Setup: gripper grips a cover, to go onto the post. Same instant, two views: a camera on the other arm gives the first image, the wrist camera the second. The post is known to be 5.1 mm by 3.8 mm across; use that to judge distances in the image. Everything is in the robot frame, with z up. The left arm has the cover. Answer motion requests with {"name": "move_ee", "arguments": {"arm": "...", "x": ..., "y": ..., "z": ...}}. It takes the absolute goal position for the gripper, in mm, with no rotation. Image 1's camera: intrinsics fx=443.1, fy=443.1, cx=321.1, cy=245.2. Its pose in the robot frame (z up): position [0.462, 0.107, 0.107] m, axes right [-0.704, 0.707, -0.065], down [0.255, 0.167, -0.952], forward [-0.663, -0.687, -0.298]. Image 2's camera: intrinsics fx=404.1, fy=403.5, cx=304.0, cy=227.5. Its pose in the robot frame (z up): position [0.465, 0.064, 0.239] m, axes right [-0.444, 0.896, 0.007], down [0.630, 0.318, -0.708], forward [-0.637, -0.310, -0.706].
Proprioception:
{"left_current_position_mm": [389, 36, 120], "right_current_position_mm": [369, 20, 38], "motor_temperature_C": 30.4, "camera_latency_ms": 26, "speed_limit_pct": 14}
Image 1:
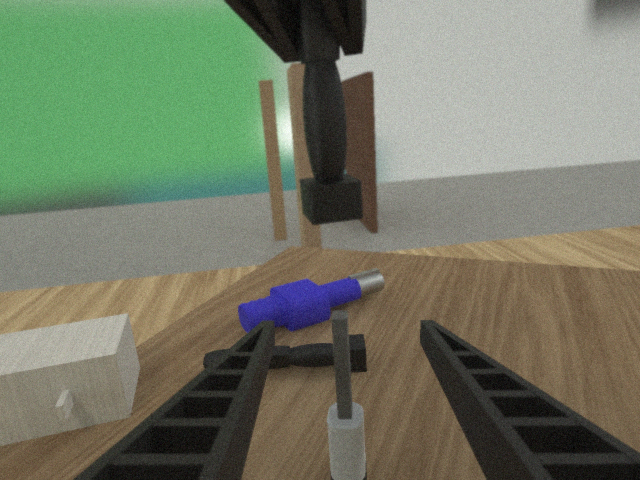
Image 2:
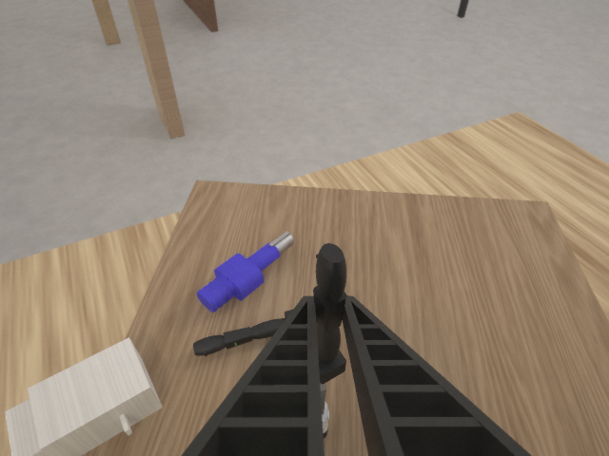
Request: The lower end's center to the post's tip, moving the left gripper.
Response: {"name": "move_ee", "arguments": {"arm": "left", "x": 386, "y": 34, "z": 94}}
